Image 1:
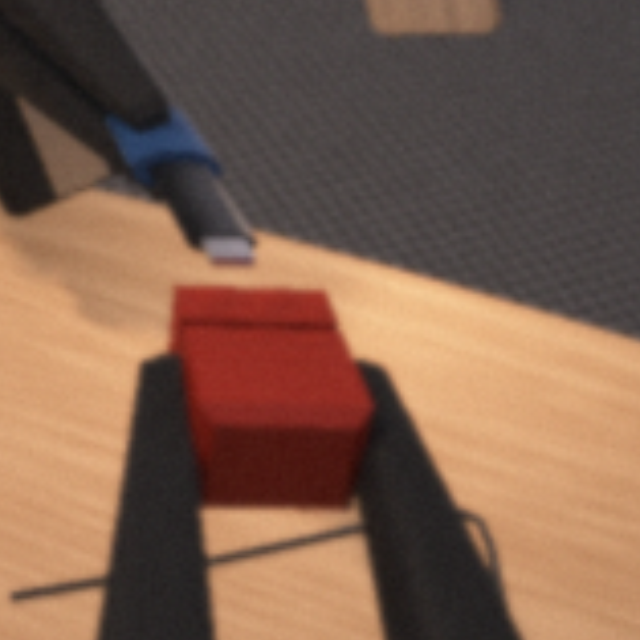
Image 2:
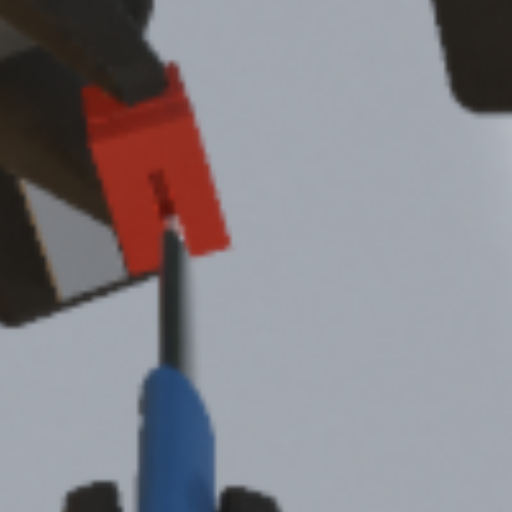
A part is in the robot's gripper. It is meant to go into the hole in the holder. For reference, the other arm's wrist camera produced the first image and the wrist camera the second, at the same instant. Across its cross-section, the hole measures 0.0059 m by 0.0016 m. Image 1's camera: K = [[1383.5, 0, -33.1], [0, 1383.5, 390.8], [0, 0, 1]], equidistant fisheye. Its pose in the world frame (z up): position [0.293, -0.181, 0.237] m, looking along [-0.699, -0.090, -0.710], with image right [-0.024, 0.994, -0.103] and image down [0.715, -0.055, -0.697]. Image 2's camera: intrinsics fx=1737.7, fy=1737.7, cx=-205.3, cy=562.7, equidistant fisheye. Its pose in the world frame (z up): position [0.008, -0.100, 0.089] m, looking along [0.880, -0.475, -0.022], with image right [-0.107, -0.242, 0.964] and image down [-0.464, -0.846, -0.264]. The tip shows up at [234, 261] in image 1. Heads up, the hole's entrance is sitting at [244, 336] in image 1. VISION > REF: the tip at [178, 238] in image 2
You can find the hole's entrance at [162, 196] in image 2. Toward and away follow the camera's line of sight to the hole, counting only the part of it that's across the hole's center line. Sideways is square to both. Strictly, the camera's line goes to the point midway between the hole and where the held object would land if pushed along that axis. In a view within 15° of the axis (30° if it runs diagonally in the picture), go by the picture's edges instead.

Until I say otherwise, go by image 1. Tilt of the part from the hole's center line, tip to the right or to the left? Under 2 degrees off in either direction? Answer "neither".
right

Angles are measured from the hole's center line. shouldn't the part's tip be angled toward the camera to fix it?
no

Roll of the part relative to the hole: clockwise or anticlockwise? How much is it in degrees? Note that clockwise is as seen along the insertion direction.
0 degrees

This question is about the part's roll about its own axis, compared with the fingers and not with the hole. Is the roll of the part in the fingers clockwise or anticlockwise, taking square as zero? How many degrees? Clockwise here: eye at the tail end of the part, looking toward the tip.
anticlockwise, 22 degrees

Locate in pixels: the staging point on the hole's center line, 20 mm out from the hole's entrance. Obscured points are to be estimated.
[219, 252]

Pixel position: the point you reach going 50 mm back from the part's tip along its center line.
[160, 142]

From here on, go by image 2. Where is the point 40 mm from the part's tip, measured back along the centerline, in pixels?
[177, 455]

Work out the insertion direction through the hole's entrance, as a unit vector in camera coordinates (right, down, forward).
[0.11, -0.53, 0.84]

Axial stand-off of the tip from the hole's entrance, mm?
16.2 mm

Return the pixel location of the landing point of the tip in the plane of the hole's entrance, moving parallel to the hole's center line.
[165, 185]

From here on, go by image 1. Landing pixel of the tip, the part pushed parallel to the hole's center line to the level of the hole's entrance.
[255, 331]
